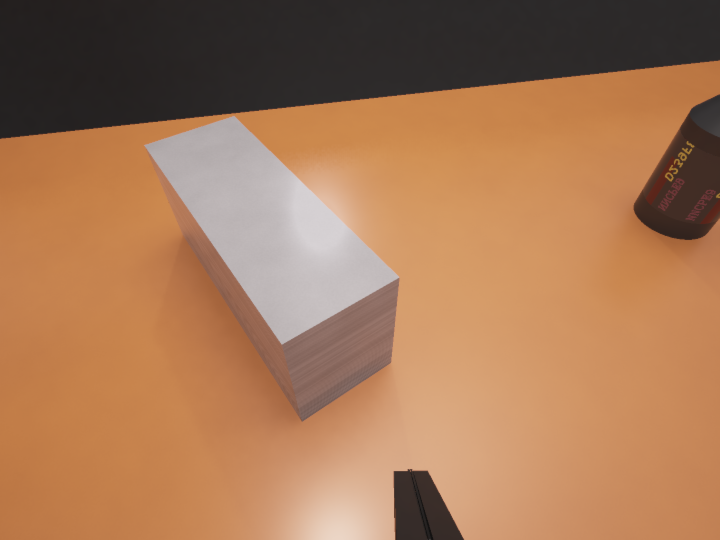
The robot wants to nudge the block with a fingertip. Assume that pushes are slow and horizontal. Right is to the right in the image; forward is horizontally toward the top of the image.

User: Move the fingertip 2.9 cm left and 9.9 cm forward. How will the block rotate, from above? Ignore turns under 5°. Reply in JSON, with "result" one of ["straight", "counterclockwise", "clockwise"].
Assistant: {"result": "counterclockwise"}

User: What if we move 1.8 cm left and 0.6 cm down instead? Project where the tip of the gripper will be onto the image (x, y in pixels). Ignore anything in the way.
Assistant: [353, 497]
